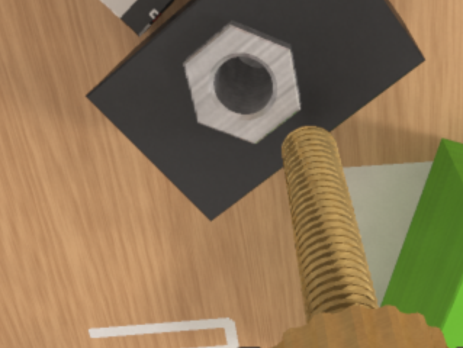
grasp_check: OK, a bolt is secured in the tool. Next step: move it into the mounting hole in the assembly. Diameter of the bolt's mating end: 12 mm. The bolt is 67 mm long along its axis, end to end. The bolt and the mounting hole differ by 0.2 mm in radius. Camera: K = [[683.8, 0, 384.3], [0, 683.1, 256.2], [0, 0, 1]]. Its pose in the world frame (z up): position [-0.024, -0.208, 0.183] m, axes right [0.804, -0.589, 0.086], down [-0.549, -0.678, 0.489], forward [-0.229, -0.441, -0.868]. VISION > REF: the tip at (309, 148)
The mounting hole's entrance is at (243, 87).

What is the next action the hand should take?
Tilt the bolt's back end 9° left and 12° towards the camera, pivoting on its tip. Move the bolt 0.0155 m left and 0.0077 m towards the camera. Then guide it straight in.

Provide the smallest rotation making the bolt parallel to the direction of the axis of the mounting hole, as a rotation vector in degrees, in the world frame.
[-14, 3, 0]

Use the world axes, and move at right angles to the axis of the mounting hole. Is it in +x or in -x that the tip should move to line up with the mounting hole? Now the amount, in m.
0.0042 m -x
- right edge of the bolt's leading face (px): (335, 151)
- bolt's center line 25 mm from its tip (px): (324, 224)
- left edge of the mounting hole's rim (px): (213, 81)
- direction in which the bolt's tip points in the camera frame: [-0.19, -0.67, 0.72]
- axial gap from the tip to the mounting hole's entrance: 0.0081 m
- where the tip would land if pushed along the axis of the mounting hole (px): (309, 135)
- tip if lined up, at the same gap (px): (239, 98)
